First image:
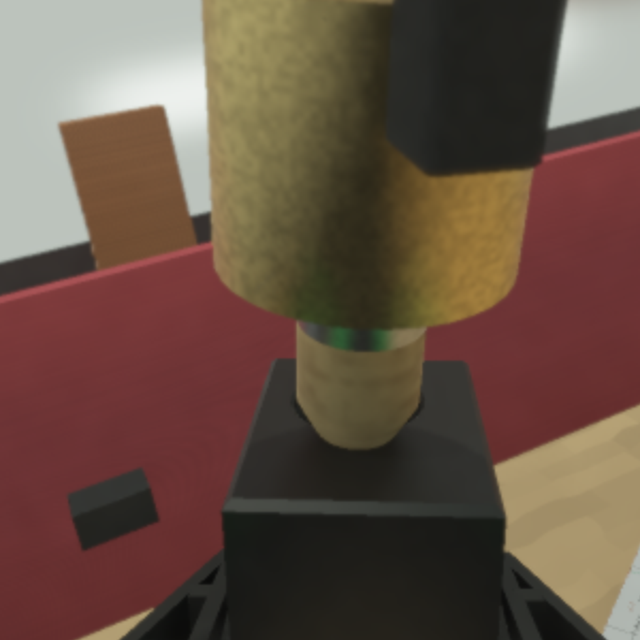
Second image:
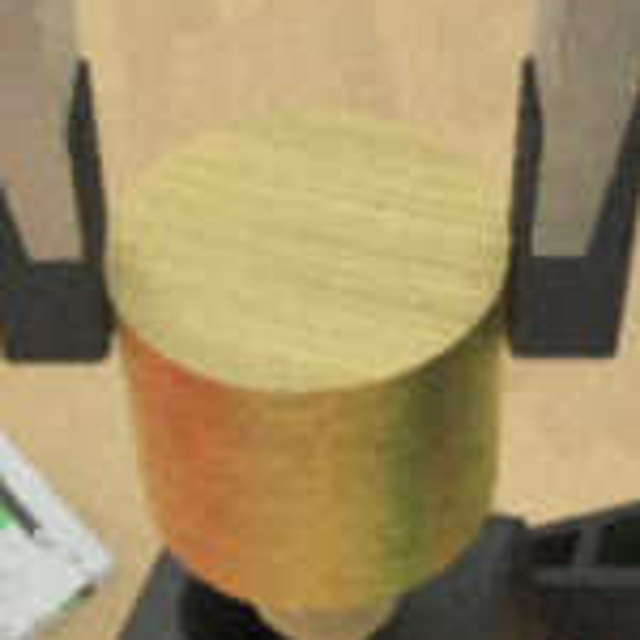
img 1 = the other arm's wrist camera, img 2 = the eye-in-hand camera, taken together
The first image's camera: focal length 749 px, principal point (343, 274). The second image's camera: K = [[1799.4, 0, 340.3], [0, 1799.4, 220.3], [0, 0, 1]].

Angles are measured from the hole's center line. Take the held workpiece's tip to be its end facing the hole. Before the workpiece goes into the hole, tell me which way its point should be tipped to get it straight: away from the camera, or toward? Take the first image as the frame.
Toward
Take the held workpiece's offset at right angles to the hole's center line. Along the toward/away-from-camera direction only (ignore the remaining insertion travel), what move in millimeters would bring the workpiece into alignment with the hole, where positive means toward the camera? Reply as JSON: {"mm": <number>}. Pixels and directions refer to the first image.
{"mm": -7.7}
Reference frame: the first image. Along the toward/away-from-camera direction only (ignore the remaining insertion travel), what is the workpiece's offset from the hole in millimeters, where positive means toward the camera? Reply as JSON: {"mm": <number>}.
{"mm": 7.7}
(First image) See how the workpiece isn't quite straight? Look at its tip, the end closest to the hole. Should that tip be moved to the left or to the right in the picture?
Right
